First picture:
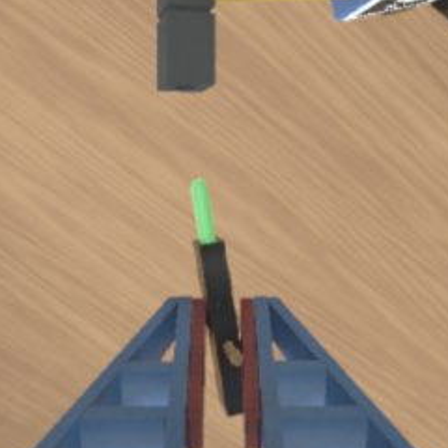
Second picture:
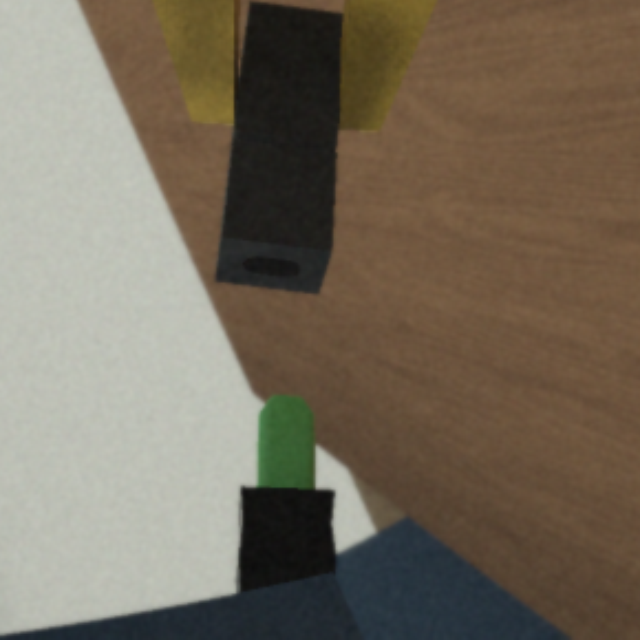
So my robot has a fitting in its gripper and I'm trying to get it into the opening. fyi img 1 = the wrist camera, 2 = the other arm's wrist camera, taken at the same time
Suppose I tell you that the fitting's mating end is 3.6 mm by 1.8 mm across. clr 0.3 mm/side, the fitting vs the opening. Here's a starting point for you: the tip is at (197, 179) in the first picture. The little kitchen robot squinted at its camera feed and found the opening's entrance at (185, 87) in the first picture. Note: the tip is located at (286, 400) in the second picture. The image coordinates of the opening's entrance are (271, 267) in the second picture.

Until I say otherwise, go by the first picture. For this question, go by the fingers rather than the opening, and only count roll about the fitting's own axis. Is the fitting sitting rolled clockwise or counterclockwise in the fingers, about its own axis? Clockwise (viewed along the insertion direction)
clockwise
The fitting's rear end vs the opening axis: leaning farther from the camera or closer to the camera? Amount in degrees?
4.4° farther
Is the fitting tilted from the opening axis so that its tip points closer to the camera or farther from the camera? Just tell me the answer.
closer
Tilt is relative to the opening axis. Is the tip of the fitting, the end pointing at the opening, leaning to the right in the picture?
No
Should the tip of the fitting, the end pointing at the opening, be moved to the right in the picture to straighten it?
Yes
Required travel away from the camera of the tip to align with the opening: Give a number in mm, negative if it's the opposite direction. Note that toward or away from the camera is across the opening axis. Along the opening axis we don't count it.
-2
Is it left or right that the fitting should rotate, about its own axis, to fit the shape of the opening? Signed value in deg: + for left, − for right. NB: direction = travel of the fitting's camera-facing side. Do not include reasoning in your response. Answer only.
-3.9
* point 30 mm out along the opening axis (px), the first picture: (185, 334)
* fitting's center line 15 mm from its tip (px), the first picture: (217, 298)
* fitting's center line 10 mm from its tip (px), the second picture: (285, 534)
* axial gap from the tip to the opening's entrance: 11 mm
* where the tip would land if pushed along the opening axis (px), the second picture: (297, 255)
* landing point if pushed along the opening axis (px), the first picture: (197, 89)
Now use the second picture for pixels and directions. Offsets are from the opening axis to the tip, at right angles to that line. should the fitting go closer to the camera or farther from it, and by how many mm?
farther from the camera, 2 mm
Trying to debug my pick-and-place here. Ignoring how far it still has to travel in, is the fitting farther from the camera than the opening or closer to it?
Closer
